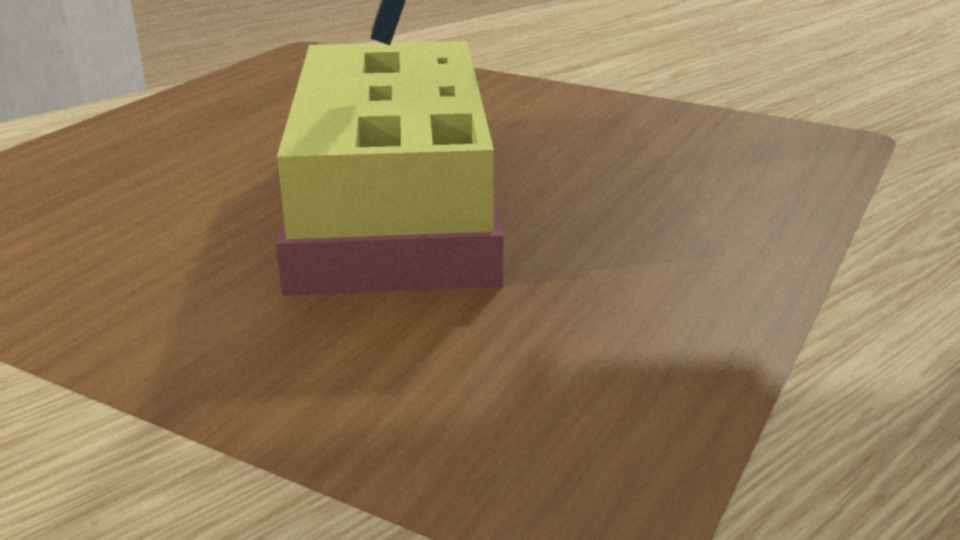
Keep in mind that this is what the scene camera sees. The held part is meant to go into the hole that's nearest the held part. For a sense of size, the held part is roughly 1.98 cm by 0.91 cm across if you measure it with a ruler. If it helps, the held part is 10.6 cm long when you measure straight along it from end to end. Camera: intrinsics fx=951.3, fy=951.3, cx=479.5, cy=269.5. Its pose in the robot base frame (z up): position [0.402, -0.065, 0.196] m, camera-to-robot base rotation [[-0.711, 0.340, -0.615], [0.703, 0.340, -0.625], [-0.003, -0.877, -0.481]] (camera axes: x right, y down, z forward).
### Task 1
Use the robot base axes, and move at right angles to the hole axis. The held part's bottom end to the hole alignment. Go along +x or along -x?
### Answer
+x
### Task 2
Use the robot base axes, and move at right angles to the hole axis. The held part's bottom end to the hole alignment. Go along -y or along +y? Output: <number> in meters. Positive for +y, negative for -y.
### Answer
0.0015
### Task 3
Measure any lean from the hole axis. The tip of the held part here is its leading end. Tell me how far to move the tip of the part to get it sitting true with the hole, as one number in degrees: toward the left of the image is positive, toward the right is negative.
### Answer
-21.3°
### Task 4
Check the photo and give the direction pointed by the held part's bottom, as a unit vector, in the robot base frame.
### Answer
[0.27, -0.25, -0.93]
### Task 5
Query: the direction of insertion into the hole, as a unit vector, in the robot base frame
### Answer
[0.00, 0.00, -1.00]
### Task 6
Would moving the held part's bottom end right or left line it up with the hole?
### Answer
Left
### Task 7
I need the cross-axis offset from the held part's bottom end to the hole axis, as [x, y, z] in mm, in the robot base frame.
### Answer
[3.3, 1.5, 0.0]
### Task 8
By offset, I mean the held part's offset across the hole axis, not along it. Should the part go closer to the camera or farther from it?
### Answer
Closer
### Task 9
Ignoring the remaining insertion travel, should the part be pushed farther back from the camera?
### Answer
No.
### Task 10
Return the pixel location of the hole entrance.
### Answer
(380, 93)
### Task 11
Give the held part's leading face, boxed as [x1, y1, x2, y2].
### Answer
[370, 26, 391, 46]
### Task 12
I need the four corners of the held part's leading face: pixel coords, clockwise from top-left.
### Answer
(372, 26), (391, 33), (390, 46), (370, 38)
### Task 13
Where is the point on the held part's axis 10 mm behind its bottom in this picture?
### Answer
(388, 15)
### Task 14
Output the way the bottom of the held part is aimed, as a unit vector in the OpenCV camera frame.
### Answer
[-0.36, 0.82, 0.44]
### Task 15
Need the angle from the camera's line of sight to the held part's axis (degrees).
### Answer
74.6
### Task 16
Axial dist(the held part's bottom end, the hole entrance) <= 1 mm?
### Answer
No
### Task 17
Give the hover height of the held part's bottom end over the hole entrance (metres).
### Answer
0.0250
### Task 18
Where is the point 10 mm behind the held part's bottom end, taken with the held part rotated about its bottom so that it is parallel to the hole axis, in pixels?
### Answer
(379, 13)
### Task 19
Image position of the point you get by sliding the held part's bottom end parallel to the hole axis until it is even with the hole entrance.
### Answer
(384, 90)
